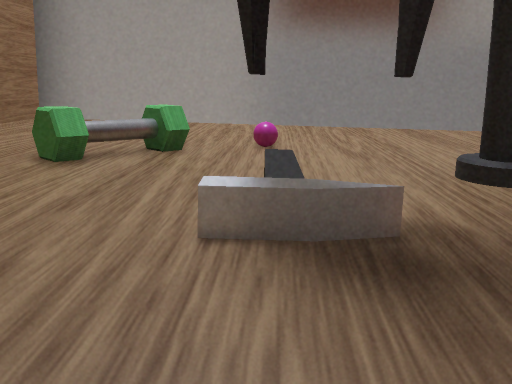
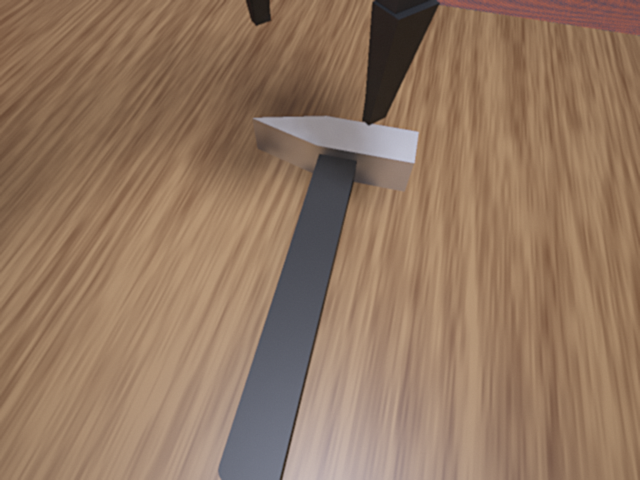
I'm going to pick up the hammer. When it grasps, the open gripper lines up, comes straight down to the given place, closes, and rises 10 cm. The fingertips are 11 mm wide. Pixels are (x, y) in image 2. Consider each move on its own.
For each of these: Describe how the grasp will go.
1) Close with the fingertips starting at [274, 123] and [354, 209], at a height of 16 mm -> It slips out of the fingers as they lift.
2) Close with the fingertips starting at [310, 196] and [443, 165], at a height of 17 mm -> A finger hits the hammer on the way in.
